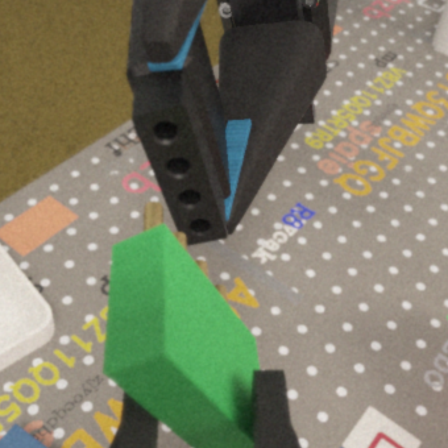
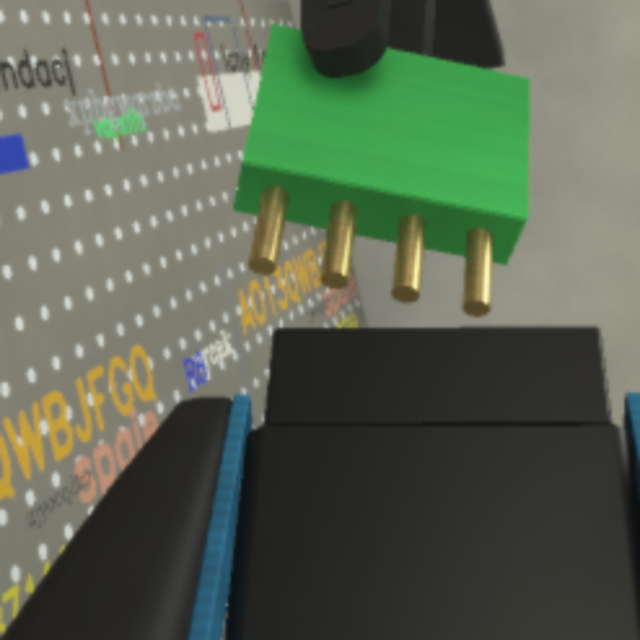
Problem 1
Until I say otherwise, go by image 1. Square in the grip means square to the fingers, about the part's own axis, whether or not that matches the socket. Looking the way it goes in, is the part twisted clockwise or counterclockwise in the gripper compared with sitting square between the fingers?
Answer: It's twisted counterclockwise in the gripper.
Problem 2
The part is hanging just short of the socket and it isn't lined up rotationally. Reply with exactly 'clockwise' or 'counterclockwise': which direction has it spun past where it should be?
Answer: counterclockwise
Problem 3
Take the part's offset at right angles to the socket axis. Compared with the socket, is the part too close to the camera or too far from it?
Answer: Too far
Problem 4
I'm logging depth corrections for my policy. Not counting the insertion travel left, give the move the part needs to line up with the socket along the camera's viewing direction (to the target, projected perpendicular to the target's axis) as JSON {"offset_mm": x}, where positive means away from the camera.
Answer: {"offset_mm": -7.3}
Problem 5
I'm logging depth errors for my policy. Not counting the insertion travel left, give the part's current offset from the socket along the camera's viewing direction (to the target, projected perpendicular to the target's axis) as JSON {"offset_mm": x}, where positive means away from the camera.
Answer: {"offset_mm": 7.3}
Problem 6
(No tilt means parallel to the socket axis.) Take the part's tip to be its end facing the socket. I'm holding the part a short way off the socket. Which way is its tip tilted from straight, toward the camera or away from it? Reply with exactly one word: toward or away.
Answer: away
